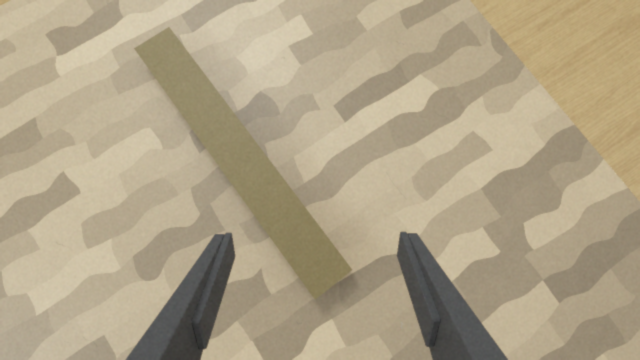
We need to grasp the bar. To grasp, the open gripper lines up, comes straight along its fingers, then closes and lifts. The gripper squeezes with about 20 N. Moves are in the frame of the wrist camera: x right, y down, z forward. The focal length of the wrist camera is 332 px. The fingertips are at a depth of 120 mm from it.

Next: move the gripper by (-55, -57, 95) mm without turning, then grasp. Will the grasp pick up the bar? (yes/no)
no

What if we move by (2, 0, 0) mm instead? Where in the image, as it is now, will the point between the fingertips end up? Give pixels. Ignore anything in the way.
(320, 243)

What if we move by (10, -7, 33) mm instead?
(339, 215)

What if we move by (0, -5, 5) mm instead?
(317, 229)
